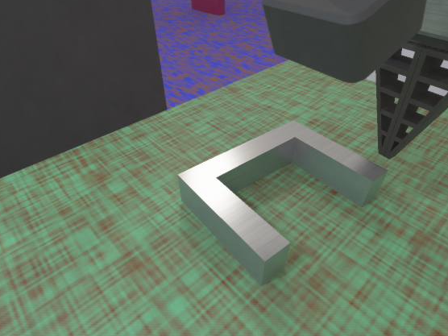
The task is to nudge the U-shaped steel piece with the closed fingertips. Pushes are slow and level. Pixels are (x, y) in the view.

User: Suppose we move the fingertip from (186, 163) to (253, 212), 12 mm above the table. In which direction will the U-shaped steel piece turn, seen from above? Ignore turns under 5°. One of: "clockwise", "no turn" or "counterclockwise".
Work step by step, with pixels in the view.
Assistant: In the view, it goes mostly right.
The center of mass is at (270, 178).
The push's line passes below the center of mass.
Pushing right, below the center of mass, turns it counterclockwise.
Answer: counterclockwise
